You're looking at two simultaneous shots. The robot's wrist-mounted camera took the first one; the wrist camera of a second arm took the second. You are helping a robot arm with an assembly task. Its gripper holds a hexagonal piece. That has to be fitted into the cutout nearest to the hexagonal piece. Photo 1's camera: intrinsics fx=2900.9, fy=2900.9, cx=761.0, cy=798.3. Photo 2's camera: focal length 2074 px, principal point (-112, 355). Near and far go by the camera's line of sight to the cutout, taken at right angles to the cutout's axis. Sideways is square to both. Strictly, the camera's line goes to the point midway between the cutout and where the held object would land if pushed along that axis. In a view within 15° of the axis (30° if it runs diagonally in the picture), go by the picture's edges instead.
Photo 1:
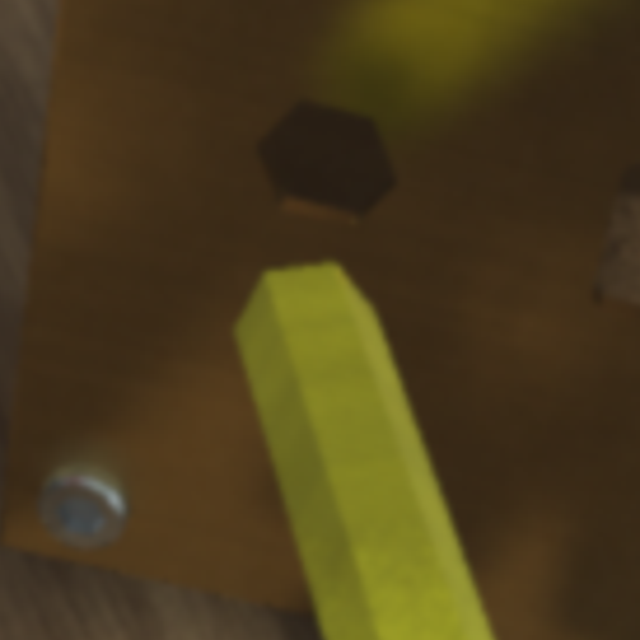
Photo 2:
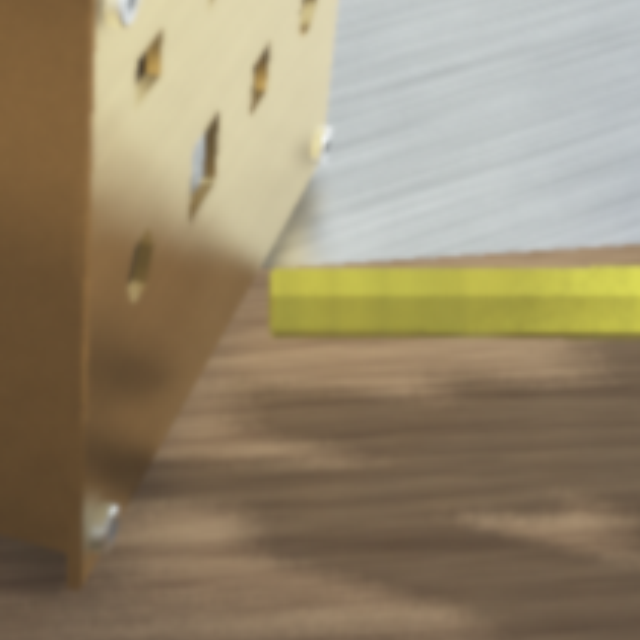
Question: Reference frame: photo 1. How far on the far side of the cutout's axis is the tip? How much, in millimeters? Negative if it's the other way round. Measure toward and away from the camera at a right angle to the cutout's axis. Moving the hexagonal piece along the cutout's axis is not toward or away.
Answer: +2
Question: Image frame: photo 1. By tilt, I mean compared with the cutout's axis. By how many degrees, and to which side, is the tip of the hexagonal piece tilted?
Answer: 18° to the left
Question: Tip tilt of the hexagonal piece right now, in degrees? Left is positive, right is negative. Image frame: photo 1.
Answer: +18°
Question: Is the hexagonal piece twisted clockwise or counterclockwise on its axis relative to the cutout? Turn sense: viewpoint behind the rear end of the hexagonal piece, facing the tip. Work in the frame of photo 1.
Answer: counterclockwise
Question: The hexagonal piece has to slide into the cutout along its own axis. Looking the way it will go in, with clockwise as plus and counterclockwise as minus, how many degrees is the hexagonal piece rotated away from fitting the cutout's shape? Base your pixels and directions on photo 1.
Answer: -14°
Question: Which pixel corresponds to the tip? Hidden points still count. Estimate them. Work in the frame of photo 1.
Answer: (303, 316)
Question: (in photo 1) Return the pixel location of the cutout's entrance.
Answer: (326, 164)
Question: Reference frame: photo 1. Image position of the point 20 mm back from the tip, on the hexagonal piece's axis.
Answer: (368, 514)
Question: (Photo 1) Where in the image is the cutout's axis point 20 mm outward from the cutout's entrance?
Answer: (273, 332)
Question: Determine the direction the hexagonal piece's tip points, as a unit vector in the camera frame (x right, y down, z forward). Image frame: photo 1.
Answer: [-0.28, -0.64, 0.72]
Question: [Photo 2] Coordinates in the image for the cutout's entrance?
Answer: (140, 265)
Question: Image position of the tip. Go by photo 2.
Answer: (269, 303)
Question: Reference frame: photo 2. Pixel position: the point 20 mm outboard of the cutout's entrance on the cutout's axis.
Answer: (318, 304)
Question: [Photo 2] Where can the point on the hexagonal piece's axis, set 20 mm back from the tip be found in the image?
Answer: (459, 303)
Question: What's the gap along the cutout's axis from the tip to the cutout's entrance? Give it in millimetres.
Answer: 14 mm
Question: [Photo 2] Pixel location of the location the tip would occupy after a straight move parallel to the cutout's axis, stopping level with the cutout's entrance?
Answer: (143, 275)
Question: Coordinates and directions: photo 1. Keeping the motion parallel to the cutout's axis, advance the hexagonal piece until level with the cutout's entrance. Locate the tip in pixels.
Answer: (339, 197)
